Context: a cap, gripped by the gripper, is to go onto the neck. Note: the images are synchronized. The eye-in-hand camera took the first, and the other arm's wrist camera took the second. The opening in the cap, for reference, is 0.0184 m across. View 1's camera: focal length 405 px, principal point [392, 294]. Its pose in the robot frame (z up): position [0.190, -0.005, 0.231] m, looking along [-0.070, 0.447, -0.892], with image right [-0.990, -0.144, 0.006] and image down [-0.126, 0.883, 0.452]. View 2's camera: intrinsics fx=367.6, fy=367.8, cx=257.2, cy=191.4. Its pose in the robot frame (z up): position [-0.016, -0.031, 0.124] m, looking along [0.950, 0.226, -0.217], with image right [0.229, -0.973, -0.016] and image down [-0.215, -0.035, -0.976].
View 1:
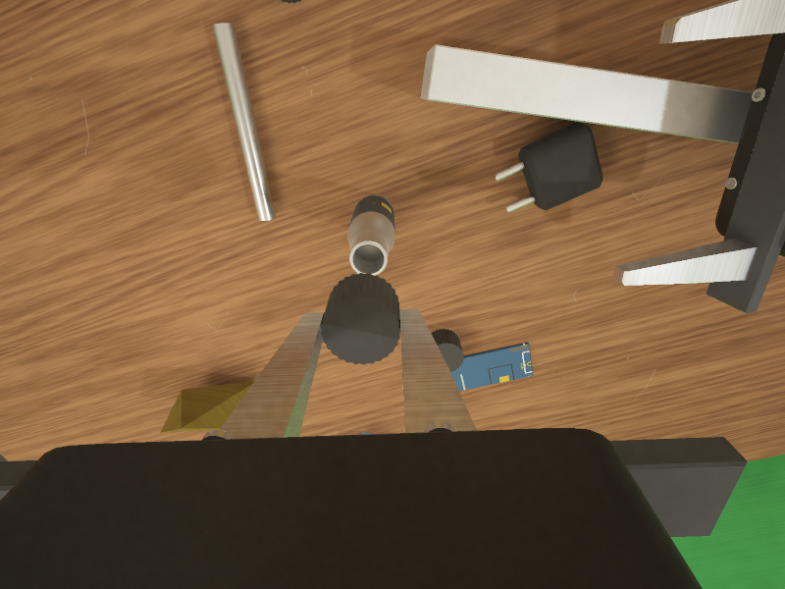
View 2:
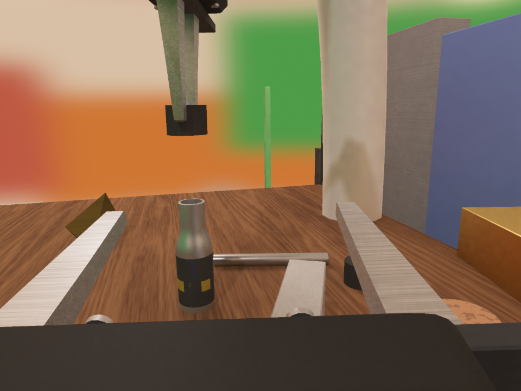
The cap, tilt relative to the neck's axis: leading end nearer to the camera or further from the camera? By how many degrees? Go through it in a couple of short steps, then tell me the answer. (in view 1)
Leading end at [364, 305]
10 mm back along its center line: [362, 320]
If it were straight, that would be at [362, 320]
The difference has a component of 0.1 px nearer to the camera
At about 2.75 px/mm, that's 0.1 / 2.75 = 0.0 mm
Its back end leans asin(0.0 / 10) = 0° that way
Answer: 0°
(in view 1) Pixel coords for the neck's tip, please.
[368, 259]
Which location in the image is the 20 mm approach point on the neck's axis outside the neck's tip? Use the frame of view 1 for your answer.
[366, 279]
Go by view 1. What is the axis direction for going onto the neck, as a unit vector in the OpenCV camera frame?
[-0.01, -0.45, 0.89]
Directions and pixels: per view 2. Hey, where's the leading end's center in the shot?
[187, 134]
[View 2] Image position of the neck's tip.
[191, 201]
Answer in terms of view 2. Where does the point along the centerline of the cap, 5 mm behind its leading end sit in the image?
[187, 126]
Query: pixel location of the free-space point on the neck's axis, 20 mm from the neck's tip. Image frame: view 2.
[189, 169]
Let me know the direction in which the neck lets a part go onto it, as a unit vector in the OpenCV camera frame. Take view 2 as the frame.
[0.02, 0.98, 0.22]
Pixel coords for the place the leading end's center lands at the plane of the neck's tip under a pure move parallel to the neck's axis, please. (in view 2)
[191, 201]
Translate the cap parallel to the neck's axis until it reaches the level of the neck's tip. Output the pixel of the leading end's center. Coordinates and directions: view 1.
[369, 259]
